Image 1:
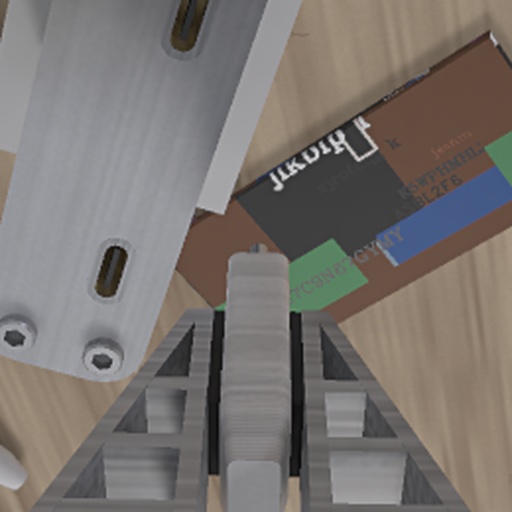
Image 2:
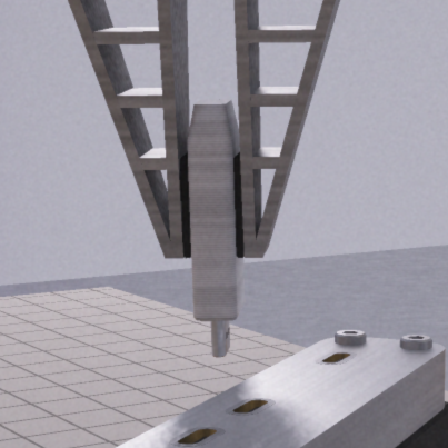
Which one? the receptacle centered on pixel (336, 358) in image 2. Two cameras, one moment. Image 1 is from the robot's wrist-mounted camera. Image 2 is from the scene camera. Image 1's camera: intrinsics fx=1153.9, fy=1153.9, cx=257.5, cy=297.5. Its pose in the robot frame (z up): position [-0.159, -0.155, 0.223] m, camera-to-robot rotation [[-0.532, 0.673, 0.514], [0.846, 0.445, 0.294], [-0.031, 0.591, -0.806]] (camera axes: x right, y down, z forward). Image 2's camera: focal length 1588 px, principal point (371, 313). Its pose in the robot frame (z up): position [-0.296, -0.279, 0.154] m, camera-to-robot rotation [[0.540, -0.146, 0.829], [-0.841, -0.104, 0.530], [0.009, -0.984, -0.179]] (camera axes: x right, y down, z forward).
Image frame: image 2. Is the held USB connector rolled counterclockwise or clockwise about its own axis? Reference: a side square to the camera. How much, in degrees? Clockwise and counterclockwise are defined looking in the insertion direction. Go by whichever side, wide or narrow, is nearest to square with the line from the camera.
7 deg clockwise
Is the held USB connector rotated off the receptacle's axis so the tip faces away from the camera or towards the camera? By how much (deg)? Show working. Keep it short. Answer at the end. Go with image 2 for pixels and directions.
If it were straight, the held USB connector would be seen about 78° from end-on
It's seen about 76° from end-on
Its rear end leans 78 - 76 = 2° towards the camera, so its tip points away from the camera
Answer: 2 deg away
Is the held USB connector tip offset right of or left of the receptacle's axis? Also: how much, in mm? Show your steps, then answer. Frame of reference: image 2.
Tip at (221, 351), receptacle at (336, 358)
Gap along the axis ≈ 1.3 mm
Pushed straight in, it lands at (221, 358)
Its miss has a component of 115.2 px left
Scale that way ≈ 5.76 px/mm
Offset = 115.2 / 5.76 = 20.0 mm
Answer: 20.0 mm left
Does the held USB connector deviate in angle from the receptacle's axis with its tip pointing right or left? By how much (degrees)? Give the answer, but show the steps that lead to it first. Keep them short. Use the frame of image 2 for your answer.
Tip at (221, 351)
30 mm back along its center line: (215, 179)
If it were straight, that would be at (219, 178)
The difference has a component of 3.9 px left
At about 5.92 px/mm, that's 3.9 / 5.92 = 0.7 mm
Its rear end leans asin(0.7 / 30) = 1° that way, so its tip points right
Answer: 1 deg right
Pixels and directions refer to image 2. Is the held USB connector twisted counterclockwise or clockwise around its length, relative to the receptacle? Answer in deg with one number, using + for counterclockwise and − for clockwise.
17
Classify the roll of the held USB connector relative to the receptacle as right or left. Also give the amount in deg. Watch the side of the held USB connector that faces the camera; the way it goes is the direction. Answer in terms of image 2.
17 deg right
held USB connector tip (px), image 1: (258, 269)
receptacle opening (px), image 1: (111, 271)
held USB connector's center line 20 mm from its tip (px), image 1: (256, 360)
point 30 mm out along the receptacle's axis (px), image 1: (76, 422)
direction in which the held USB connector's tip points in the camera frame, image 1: [0.01, -0.56, 0.83]
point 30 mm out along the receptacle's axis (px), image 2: (337, 186)
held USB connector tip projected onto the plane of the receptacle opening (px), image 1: (258, 263)
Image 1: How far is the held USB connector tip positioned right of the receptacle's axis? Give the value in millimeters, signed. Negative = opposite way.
19.4
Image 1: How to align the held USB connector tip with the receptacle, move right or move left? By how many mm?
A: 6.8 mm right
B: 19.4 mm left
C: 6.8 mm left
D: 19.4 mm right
B
